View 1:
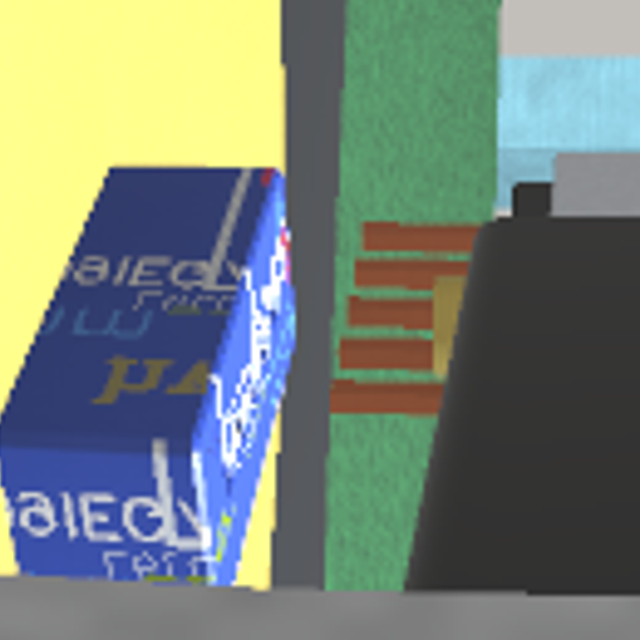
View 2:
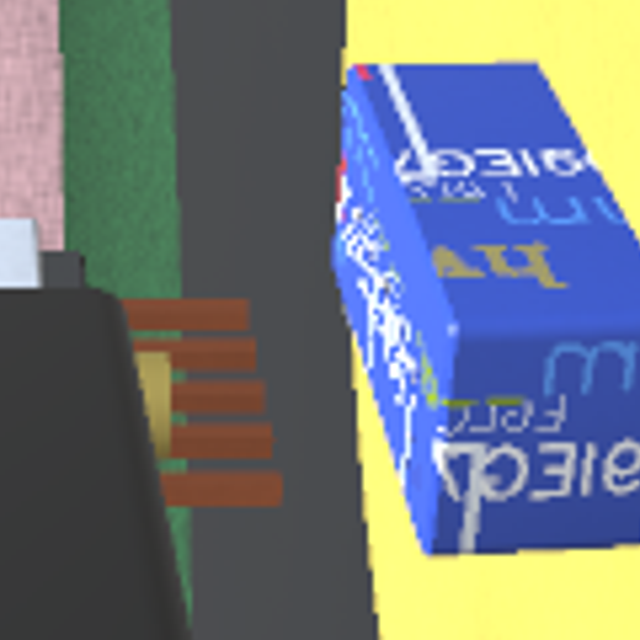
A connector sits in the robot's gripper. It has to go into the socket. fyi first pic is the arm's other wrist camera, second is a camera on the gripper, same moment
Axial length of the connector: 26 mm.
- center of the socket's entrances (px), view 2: (383, 291)
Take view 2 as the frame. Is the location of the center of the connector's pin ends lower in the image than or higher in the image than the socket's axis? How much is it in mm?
lower, 6.4 mm
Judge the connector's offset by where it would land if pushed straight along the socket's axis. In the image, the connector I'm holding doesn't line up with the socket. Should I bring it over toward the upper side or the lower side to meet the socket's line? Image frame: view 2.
upper
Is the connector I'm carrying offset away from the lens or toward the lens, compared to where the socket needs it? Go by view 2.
It's offset away from the lens.
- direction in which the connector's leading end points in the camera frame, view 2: [1.00, 0.02, -0.01]
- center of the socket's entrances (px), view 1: (253, 384)
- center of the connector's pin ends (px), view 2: (262, 397)
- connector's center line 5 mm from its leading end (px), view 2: (182, 397)
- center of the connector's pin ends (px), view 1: (347, 311)
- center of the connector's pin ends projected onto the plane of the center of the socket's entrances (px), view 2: (376, 394)
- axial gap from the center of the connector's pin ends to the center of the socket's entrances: 7.2 mm
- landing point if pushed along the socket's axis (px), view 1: (242, 309)
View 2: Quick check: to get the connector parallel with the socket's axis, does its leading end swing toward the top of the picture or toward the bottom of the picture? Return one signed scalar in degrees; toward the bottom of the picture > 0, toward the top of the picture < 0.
-1
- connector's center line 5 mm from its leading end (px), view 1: (422, 313)
